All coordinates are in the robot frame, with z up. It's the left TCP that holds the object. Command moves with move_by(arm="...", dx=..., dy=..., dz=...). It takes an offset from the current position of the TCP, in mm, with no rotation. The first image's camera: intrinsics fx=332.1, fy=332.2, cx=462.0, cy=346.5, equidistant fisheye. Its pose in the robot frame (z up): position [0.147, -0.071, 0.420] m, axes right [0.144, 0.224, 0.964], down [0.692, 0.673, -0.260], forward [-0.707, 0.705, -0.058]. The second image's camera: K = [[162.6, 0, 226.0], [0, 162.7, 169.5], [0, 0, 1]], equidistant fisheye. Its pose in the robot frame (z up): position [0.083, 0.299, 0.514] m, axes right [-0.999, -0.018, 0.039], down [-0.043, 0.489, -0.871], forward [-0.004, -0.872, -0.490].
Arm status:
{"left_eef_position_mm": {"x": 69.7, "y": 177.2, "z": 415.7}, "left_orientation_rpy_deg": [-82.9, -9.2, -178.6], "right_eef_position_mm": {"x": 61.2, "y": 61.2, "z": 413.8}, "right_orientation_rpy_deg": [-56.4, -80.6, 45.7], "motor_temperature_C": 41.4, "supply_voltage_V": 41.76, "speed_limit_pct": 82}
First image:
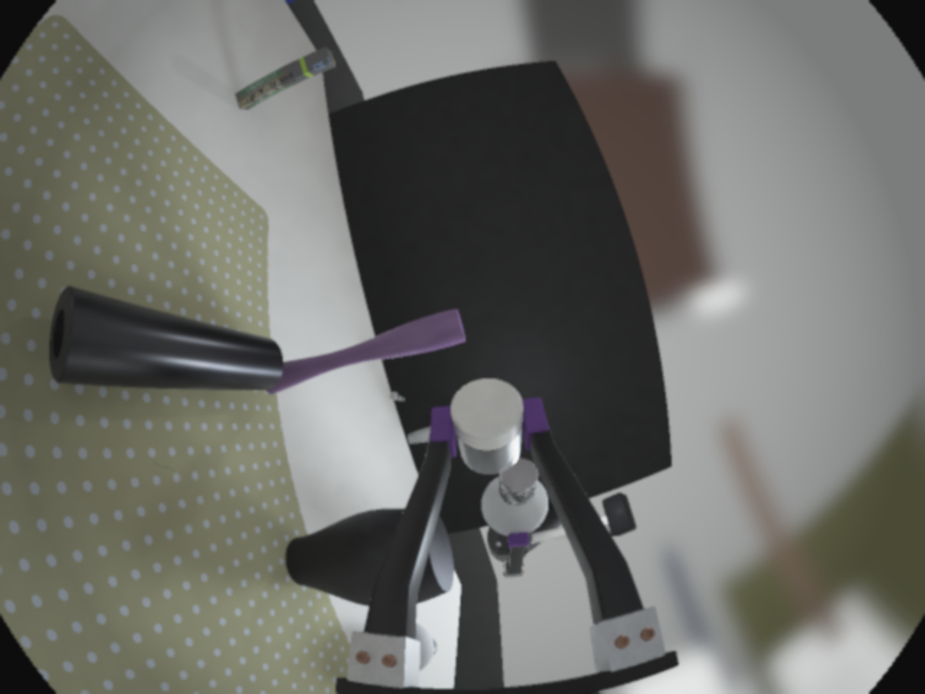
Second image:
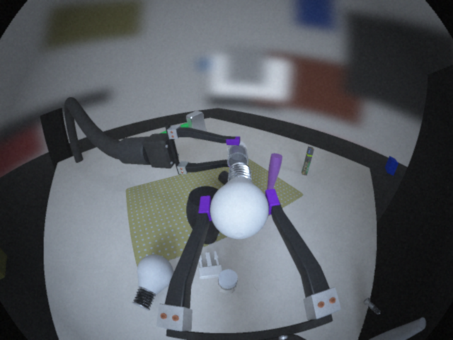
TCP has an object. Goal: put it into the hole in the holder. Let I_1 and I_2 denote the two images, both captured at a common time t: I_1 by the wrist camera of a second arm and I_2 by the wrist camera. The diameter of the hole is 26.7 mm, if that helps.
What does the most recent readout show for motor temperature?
41.4 C

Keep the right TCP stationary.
move_by(arm="right", dx=0.0, dy=0.0, dz=0.0)
